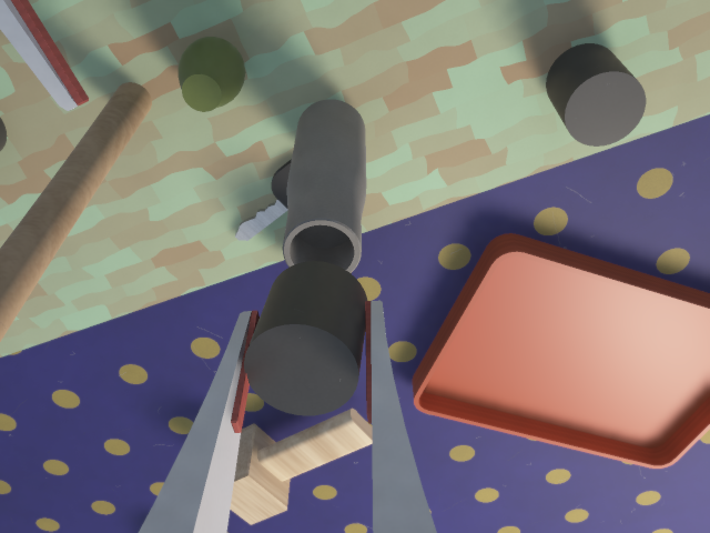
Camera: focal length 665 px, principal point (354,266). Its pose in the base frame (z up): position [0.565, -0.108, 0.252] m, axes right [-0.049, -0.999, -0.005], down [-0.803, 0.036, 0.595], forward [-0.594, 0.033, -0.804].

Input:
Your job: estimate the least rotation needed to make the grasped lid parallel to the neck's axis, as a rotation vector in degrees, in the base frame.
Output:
[5, -7, 0]
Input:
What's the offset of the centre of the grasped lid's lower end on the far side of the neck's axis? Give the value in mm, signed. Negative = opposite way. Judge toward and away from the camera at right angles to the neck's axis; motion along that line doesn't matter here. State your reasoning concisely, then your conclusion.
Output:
Leading end at (318,304), neck at (321,252)
Gap along the axis ≈ 22.9 mm
Pushed straight on, it lands at (322,256)
Its miss has a component of 3.9 px farther from the camera
Scale that way ≈ 2.65 px/mm
Offset = 3.9 / 2.65 = 1.5 mm
=> +1.5
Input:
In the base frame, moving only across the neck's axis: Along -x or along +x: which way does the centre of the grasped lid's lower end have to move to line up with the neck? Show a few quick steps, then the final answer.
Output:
Move right ≈ -0.2 mm, along [-0.14, -0.99, 0.00]
Move farther from the camera ≈ -1.5 mm, along [-0.99, 0.14, 0.00]
x: -0.2 × -0.14 + -1.5 × -0.99 = 1.5 mm
=> +x
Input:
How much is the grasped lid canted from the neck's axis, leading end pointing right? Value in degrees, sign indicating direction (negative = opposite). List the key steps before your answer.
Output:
Leading end at (318,304)
20 mm back along its center line: (307,347)
If it were straight, that would be at (314,354)
The difference has a component of 7.8 px left
At about 3.93 px/mm, that's 7.8 / 3.93 = 2.0 mm
Its back end leans asin(2.0 / 20) = 6° that way, so its leading end points right
=> +6
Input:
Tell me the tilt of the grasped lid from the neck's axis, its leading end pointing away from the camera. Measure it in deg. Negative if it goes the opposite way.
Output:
+6
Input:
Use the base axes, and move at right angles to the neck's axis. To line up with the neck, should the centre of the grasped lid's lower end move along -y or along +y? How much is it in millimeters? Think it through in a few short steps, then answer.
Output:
Move right ≈ -0.2 mm, along [-0.14, -0.99, 0.00]
Move farther from the camera ≈ -1.5 mm, along [-0.99, 0.14, 0.00]
y: -0.2 × -0.99 + -1.5 × 0.14 = 0.0 mm
=> 0.0 mm
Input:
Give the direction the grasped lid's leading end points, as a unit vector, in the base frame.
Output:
[-0.12, -0.08, -0.99]
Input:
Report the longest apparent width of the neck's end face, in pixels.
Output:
76
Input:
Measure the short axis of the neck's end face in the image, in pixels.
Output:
62
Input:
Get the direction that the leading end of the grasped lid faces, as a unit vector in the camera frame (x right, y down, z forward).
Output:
[0.09, -0.50, 0.86]
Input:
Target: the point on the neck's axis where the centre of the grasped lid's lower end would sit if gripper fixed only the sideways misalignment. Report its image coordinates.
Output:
(318,299)
